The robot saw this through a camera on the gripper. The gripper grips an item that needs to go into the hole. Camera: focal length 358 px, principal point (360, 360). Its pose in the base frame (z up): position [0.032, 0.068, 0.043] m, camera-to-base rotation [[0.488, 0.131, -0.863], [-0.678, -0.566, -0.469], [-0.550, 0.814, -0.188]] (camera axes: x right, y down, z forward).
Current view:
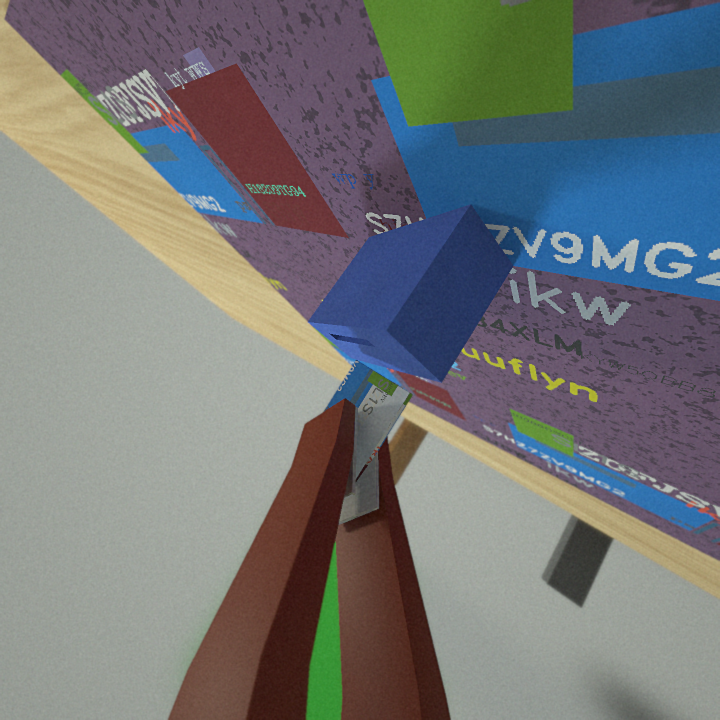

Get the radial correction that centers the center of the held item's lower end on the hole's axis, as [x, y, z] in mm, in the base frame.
[-7.7, 12.2, 0.0]
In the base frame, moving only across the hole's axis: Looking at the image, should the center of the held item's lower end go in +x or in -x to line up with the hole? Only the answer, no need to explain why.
-x
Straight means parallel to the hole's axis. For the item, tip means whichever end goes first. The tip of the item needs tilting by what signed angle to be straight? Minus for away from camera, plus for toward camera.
-9.8°
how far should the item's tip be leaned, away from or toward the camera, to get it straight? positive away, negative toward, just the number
+9.8°
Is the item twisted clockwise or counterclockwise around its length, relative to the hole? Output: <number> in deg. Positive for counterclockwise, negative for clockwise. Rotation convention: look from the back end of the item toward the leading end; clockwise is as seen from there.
-18.9
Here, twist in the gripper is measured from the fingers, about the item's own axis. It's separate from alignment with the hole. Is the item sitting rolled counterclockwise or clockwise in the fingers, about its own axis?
Clockwise
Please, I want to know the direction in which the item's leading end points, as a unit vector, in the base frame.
[0.13, 0.11, -0.99]
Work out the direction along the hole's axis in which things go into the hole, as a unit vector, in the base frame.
[0.00, 0.00, -1.00]
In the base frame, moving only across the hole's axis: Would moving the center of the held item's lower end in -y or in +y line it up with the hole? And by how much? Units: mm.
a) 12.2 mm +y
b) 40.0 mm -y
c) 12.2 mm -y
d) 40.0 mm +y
a
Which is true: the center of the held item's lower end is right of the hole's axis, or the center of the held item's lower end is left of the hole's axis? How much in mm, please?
Right, 14.4 mm
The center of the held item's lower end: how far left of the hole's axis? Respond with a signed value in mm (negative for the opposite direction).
-14.4
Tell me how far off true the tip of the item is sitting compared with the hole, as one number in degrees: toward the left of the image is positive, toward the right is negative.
1.8°
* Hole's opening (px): (350, 339)
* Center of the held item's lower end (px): (382, 375)
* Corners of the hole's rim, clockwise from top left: (329, 333), (367, 339), (375, 347), (336, 339)
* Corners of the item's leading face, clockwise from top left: (356, 359), (409, 392), (413, 394), (359, 361)
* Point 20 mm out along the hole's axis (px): (312, 393)
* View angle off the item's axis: 89.1°
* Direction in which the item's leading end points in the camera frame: [0.53, -0.85, 0.02]
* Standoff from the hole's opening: 3.8 mm
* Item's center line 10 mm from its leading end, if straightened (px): (364, 403)
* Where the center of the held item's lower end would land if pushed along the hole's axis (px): (389, 365)
